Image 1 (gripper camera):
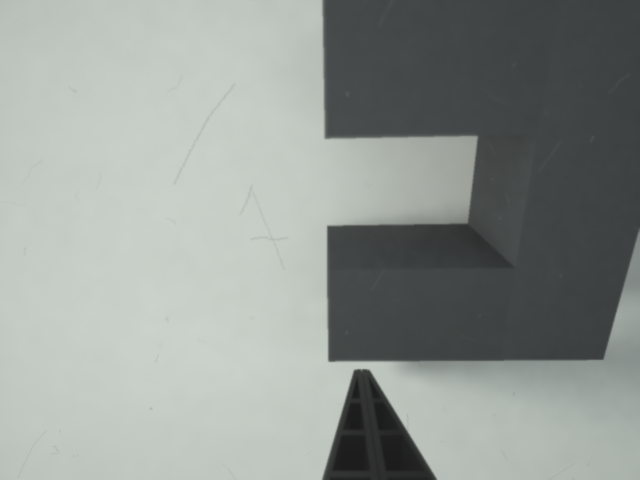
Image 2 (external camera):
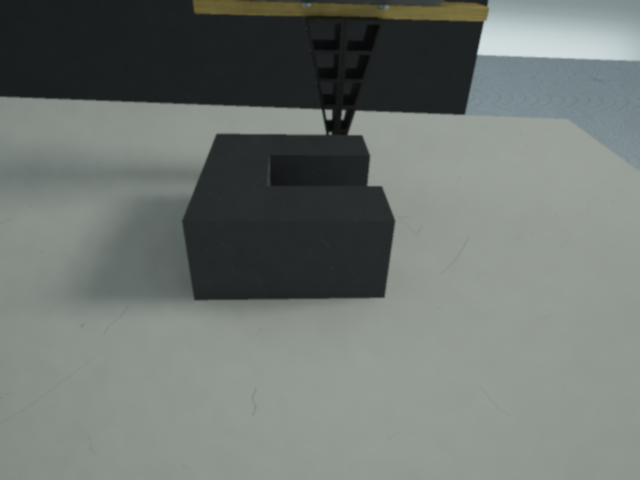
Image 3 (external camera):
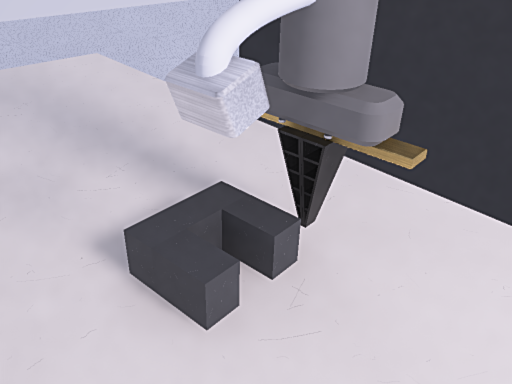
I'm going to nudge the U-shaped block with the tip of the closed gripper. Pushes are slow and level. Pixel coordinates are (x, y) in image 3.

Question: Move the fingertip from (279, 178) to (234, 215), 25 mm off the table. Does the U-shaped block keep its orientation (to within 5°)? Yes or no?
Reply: Yes
